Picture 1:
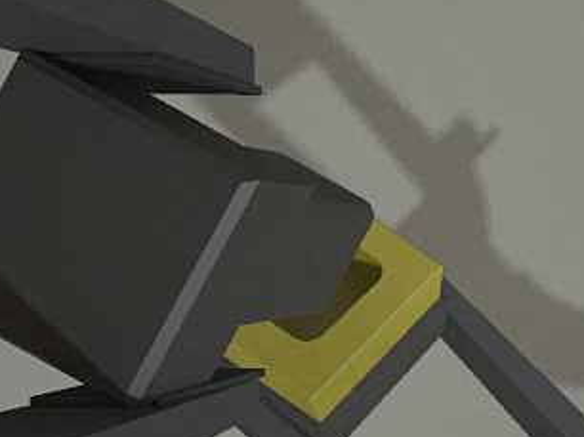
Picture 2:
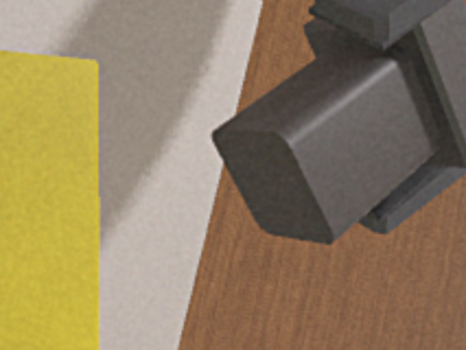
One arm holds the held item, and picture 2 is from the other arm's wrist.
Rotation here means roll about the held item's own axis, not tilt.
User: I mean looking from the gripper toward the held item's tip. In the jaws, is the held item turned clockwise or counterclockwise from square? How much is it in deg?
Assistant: 29° clockwise
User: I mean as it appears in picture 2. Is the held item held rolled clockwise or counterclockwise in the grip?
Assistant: counterclockwise
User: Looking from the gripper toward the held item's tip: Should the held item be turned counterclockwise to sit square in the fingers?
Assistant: yes
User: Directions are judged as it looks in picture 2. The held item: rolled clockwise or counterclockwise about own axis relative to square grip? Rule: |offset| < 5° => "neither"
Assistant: counterclockwise
